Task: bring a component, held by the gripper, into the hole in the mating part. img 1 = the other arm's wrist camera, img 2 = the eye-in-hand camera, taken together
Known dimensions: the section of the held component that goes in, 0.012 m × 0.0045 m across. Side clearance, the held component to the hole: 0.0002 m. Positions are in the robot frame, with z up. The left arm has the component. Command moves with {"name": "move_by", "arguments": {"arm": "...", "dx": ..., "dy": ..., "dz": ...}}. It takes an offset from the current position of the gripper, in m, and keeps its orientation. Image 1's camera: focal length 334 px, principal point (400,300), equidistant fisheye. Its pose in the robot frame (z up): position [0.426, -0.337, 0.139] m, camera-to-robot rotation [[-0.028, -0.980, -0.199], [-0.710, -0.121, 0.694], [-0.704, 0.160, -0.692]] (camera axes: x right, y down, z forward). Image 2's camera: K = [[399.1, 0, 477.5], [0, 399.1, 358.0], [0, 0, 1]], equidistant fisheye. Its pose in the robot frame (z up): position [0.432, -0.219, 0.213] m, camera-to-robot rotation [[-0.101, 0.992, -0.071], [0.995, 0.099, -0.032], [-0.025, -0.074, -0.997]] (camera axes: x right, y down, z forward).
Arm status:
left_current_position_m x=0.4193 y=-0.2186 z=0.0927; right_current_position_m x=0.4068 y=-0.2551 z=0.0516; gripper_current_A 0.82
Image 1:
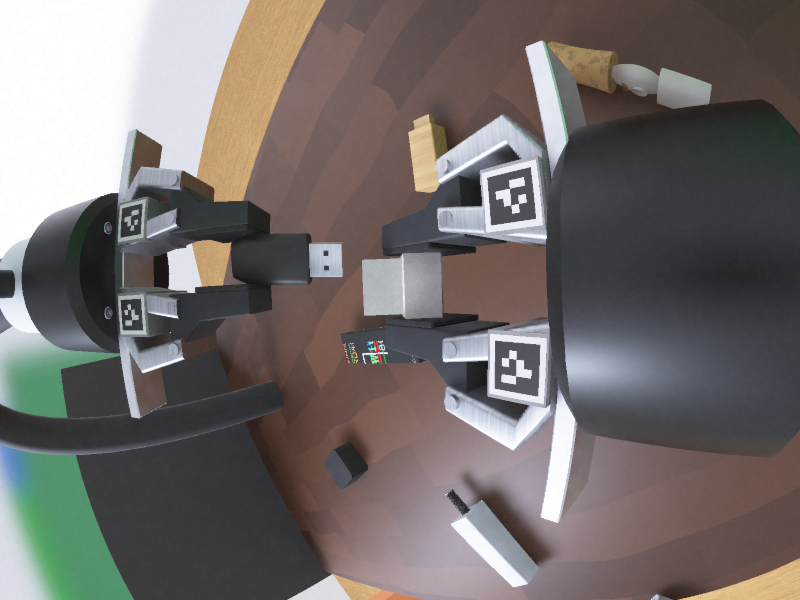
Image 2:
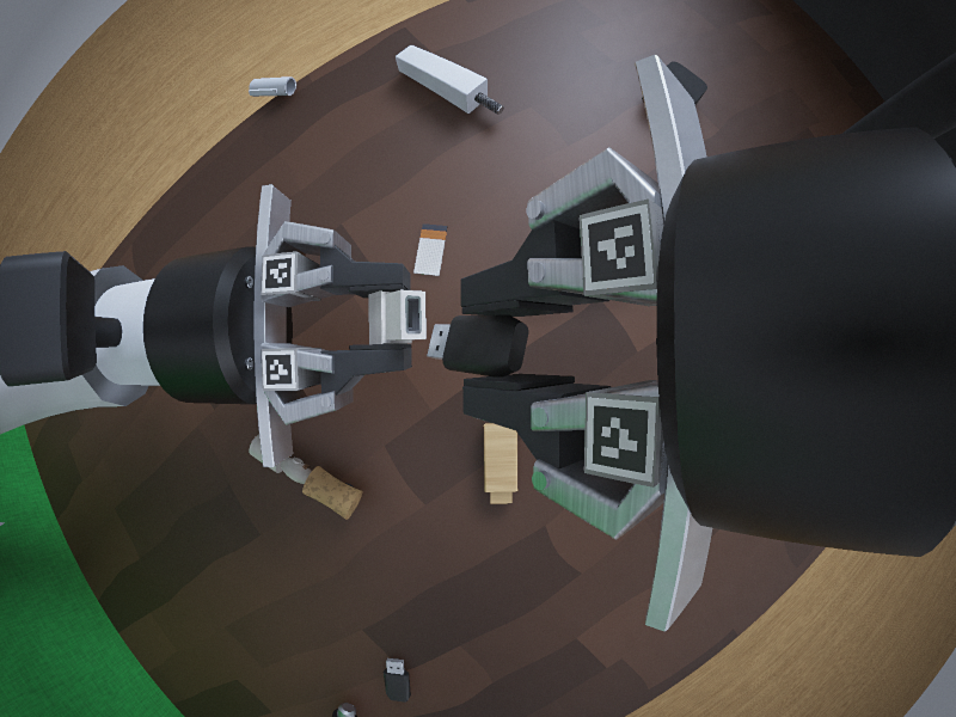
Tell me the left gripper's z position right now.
0.0927
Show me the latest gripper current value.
0.82 A
